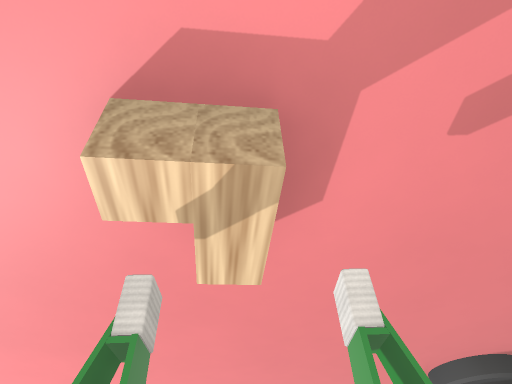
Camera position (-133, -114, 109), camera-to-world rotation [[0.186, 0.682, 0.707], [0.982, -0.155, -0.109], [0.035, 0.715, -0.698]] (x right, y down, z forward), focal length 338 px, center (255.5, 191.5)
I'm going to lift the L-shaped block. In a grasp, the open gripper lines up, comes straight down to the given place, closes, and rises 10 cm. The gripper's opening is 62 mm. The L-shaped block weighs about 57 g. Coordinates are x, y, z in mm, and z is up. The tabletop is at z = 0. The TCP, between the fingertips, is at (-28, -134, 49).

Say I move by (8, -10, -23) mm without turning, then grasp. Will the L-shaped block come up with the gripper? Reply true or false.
true

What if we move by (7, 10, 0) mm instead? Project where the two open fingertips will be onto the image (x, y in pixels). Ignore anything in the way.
(193, 292) and (364, 287)

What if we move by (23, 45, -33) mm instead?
(285, 231) and (422, 228)
